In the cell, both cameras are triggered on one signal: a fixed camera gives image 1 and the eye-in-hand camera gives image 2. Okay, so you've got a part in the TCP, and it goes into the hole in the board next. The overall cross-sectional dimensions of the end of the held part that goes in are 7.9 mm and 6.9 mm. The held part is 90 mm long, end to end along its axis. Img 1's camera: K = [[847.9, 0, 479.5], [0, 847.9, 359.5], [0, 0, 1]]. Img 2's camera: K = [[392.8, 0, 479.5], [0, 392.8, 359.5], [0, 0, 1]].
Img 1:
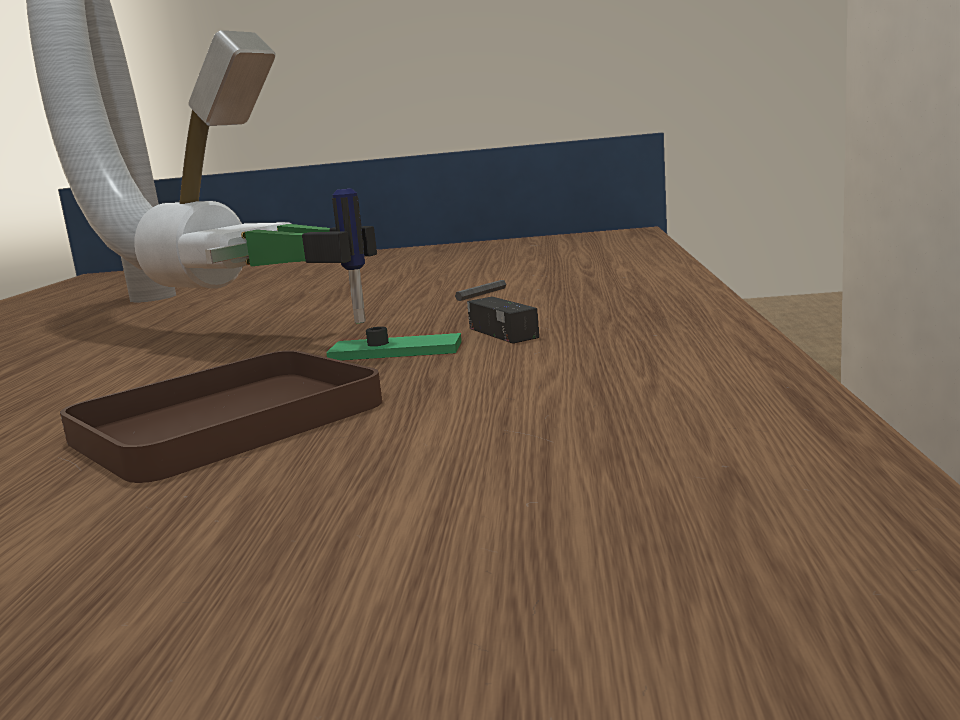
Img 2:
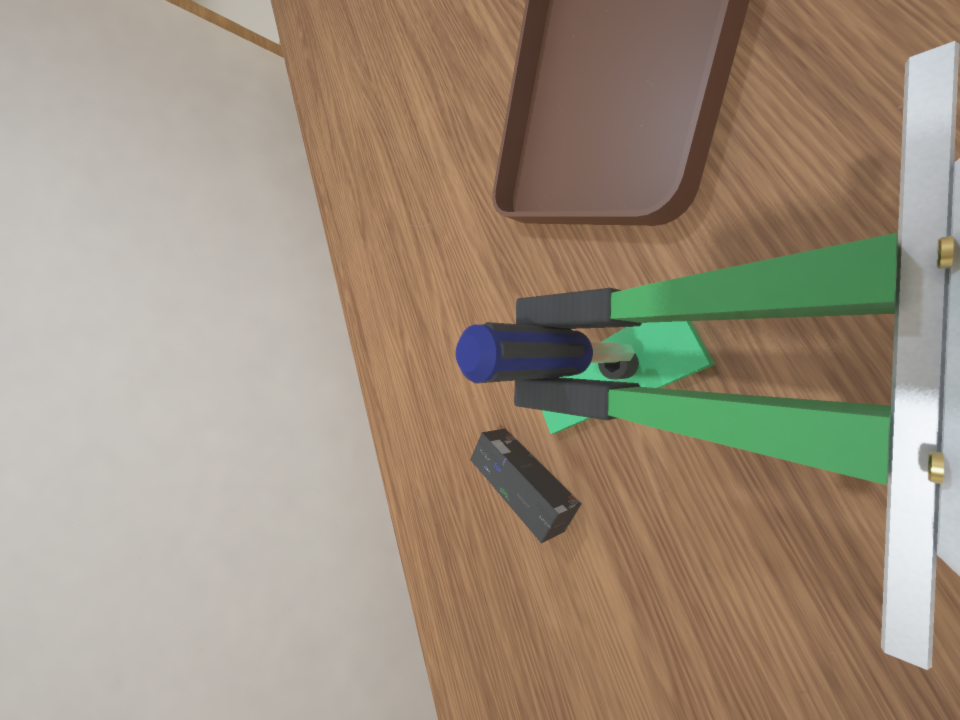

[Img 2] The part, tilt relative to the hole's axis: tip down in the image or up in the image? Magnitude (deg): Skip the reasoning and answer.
Up, 1 degree
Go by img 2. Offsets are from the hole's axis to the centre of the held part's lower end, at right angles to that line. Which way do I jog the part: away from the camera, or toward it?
away
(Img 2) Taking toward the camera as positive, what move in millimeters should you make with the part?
-9.3 mm
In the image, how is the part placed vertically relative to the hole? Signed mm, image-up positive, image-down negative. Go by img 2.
+4.8 mm
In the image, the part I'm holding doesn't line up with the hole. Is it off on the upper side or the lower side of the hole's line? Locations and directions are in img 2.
upper
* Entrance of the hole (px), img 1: (376, 328)
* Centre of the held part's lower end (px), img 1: (360, 322)
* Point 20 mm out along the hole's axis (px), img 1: (372, 300)
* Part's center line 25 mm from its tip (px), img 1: (355, 286)
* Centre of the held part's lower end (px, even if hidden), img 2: (626, 352)
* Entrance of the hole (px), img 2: (612, 363)
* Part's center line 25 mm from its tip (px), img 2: (595, 352)
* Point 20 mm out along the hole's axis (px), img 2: (587, 363)
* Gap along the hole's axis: 5.2 mm
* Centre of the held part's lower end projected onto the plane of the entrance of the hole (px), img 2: (632, 352)
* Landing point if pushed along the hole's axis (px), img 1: (361, 329)
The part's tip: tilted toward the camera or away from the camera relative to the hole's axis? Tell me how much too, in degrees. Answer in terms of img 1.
Toward, 1 degree
